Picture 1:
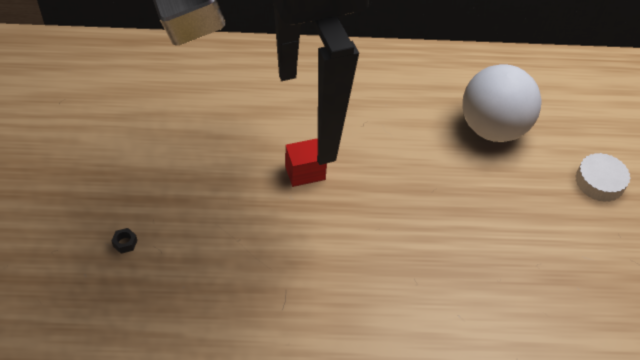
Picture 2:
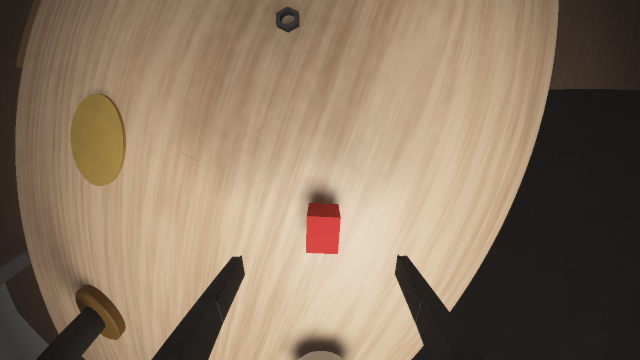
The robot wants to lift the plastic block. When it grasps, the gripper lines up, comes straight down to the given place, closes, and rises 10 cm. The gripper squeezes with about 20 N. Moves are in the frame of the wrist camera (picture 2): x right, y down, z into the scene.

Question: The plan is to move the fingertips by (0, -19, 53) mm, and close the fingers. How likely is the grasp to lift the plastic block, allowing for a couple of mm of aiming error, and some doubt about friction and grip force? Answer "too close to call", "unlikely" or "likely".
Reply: likely

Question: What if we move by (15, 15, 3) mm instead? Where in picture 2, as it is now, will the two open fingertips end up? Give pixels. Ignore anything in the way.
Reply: (272, 290) and (417, 285)

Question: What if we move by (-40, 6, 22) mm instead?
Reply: (198, 258) and (322, 264)

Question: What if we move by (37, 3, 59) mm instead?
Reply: (314, 245) and (419, 242)

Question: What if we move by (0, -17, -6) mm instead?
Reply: (238, 238) and (401, 237)

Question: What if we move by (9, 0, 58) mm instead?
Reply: (277, 241) and (386, 240)

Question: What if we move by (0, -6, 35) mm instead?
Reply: (257, 240) and (381, 240)

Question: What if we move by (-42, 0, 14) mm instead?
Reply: (188, 252) and (318, 259)

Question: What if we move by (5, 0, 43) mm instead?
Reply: (268, 246) and (386, 245)
